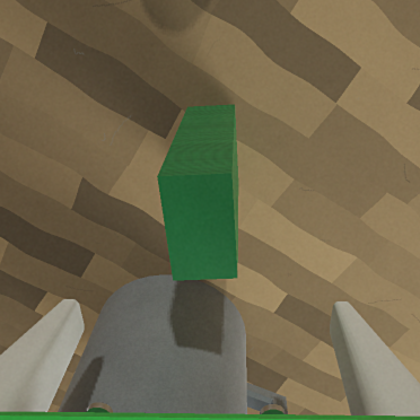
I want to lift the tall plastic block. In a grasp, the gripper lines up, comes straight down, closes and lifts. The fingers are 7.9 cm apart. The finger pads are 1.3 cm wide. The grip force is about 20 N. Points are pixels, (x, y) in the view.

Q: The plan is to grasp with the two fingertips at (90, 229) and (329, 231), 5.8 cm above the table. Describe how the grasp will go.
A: It's held firmly, and lifts cleanly.
